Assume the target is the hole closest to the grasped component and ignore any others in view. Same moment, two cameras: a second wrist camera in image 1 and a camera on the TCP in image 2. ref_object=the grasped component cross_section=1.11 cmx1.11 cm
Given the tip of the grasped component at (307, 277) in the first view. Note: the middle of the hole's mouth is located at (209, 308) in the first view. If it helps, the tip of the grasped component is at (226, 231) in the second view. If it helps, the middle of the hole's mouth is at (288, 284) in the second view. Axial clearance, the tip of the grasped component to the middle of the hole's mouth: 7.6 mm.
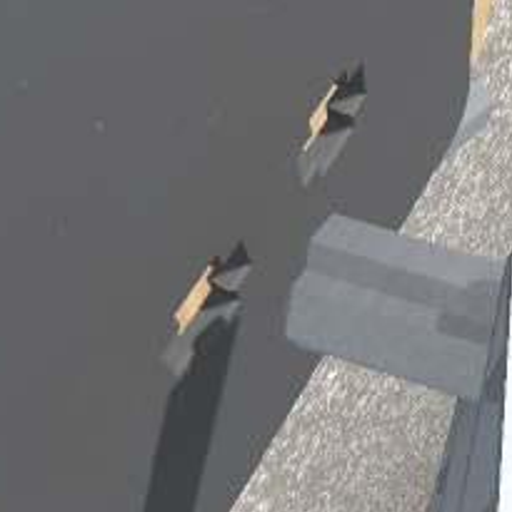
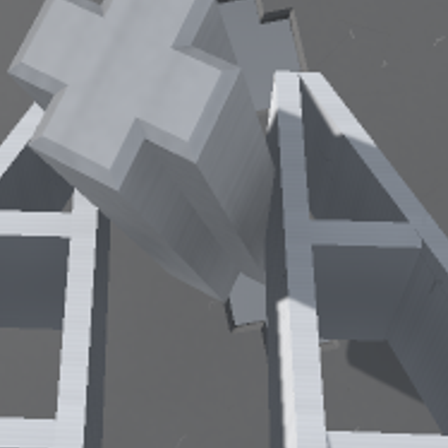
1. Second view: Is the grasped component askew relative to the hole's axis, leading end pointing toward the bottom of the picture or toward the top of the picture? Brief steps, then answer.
Leading end at (226, 231)
50 mm back along its center line: (127, 79)
If it were straight, that would be at (195, 228)
The difference has a component of 150.3 px toward the top of the picture
At about 19.75 px/mm, that's 150.3 / 19.75 = 7.6 mm
Its rear end leans asin(7.6 / 50) = 9° that way, so its leading end points toward the bottom of the picture
Answer: down
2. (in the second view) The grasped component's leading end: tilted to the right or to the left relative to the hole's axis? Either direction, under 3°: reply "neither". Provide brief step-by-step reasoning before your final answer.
Leading end at (226, 231)
50 mm back along its center line: (127, 79)
If it were straight, that would be at (195, 228)
The difference has a component of 66.4 px to the left
At about 19.27 px/mm, that's 66.4 / 19.27 = 3.4 mm
Its rear end leans asin(3.4 / 50) = 4° that way, so its leading end points to the right
Answer: right
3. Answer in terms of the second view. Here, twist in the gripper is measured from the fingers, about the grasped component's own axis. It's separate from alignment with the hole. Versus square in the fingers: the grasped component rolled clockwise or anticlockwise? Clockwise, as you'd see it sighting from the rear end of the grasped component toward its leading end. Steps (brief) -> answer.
Across its leading end, its midline runs from (202, 282) to (249, 182)
Square in the fingers, that would run from (226, 289) to (225, 176)
So it's rolled about 26° clockwise
Answer: clockwise
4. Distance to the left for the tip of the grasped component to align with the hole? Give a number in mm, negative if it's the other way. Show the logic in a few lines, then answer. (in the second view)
Leading end at (226, 231), hole at (288, 284)
Gap along the axis ≈ 7.6 mm
Pushed straight in, it lands at (228, 232)
Its miss has a component of 58.0 px to the left
Scale that way ≈ 10.68 px/mm
Offset = 58.0 / 10.68 = 5.4 mm
Answer: -5.4
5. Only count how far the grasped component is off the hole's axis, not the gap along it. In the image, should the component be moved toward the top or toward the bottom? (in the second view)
Bottom
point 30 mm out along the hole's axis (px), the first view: (499, 462)
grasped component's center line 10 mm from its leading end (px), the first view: (412, 309)
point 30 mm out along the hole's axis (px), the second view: (295, 300)
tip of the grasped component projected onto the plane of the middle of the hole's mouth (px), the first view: (235, 240)
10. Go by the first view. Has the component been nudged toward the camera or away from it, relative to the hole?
Toward it
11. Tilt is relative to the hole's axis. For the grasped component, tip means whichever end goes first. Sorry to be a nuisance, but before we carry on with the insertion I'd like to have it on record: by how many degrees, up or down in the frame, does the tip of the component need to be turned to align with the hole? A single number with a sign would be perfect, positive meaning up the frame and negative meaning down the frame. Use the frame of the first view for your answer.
+10°
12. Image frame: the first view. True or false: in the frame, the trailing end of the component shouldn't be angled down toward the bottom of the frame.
False
